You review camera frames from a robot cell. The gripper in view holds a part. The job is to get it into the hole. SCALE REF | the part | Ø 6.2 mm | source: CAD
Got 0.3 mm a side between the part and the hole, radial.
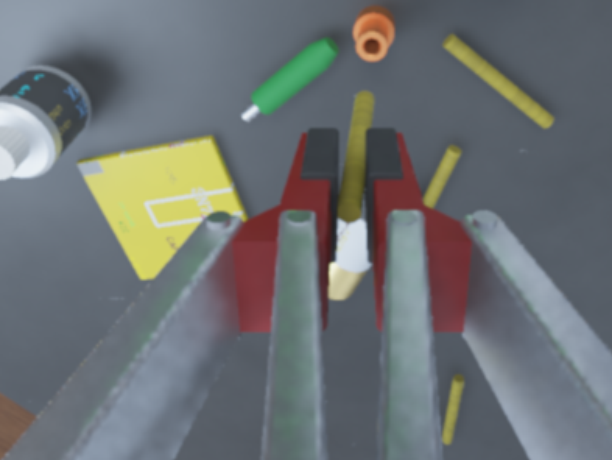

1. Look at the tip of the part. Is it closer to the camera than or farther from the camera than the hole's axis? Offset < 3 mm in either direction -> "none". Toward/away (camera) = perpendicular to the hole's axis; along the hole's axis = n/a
none

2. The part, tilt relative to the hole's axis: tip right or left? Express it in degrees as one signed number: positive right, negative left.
0

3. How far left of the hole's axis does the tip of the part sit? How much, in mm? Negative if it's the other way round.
0

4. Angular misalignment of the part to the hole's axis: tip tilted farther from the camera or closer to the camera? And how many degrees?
0°
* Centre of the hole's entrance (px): (371, 47)
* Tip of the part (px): (364, 99)
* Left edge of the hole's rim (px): (363, 46)
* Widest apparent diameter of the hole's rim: 18 px
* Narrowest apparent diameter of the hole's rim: 16 px
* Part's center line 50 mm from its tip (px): (351, 193)
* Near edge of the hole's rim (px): (373, 39)
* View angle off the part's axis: 28°
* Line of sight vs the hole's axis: 24°
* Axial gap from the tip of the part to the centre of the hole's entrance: 41 mm
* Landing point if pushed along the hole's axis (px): (372, 47)
